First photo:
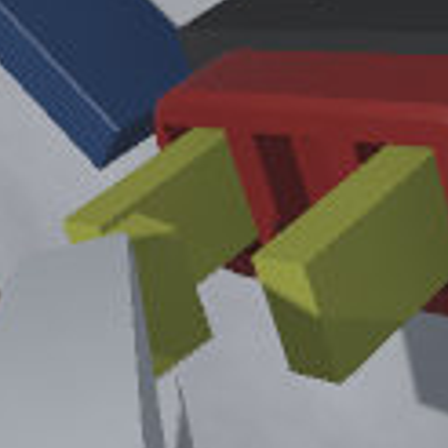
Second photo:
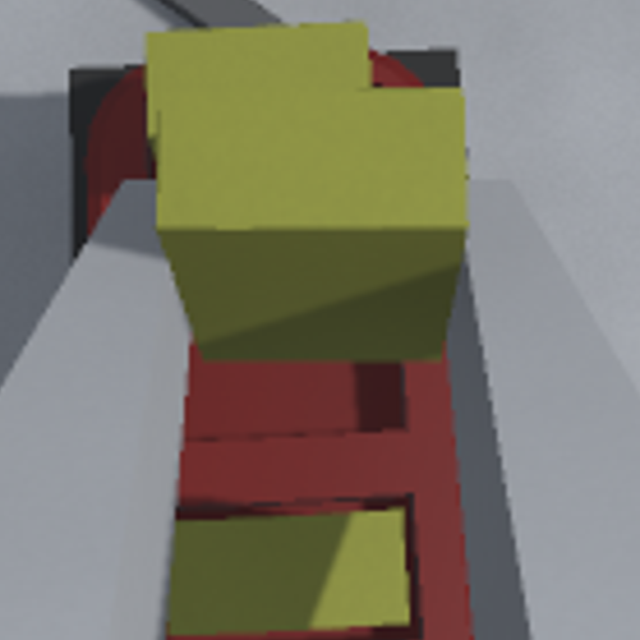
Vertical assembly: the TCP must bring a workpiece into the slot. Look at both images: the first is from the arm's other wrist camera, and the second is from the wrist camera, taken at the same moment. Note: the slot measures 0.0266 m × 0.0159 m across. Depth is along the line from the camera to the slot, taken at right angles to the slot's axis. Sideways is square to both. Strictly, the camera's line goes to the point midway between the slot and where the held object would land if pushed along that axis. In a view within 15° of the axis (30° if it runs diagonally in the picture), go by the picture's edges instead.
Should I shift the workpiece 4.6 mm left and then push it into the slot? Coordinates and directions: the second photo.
No. Tilt the workpiece's tail end 5.9° down in the image, pivoting on its tip. Turn it 3.3° counterclockwise, as seen from its tail end. Then make that move, and slide it straight in.
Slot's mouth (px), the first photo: (306, 204)
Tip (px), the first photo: (175, 275)
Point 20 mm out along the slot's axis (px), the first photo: (229, 266)
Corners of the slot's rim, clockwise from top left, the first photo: (250, 132), (320, 138), (361, 275), (293, 263)
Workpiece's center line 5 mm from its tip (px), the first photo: (151, 292)
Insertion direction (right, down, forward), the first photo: [0.69, -0.47, 0.55]
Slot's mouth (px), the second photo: (278, 363)
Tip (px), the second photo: (322, 307)
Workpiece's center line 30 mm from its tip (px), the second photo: (314, 194)
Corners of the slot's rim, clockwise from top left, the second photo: (150, 296), (398, 283), (408, 429), (156, 443)
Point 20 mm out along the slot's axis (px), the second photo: (273, 335)
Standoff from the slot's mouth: 30.2 mm
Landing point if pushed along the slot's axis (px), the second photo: (321, 354)
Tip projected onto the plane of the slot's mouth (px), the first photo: (295, 180)
